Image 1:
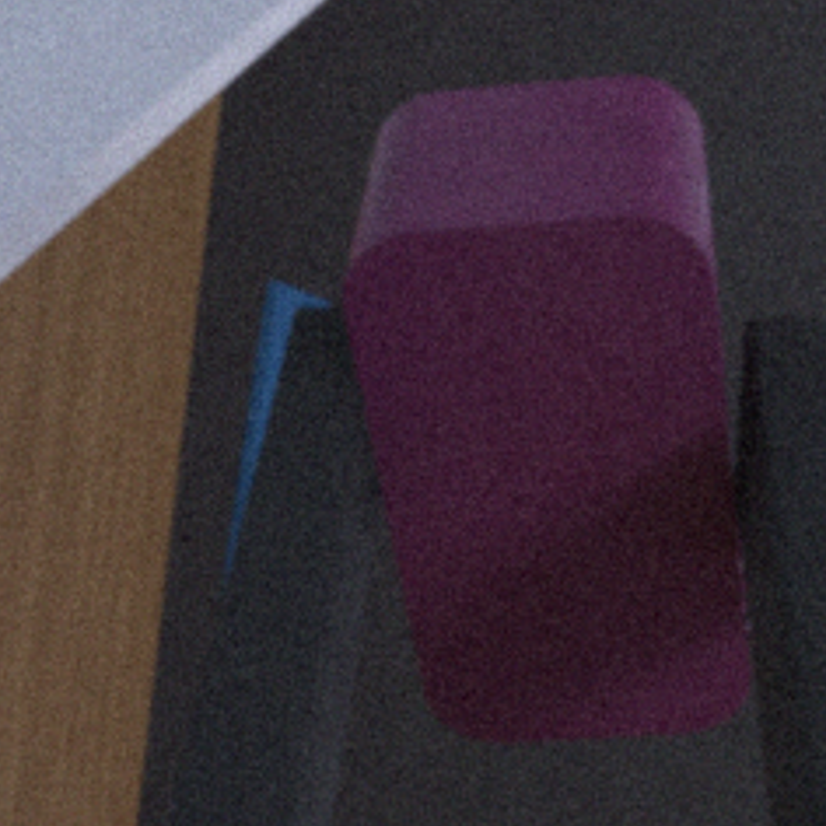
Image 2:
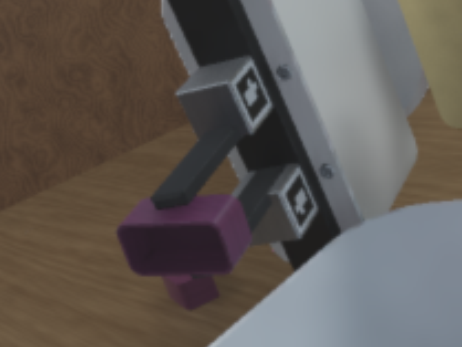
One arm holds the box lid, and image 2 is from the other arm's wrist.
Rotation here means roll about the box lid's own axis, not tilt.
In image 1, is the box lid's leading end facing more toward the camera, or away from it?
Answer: Away

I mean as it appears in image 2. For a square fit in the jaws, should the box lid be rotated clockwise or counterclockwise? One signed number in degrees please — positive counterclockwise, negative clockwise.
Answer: 8

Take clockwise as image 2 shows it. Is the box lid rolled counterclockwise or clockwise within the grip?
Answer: Clockwise

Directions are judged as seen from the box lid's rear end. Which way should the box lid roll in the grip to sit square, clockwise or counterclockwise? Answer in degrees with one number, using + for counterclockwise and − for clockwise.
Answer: -8
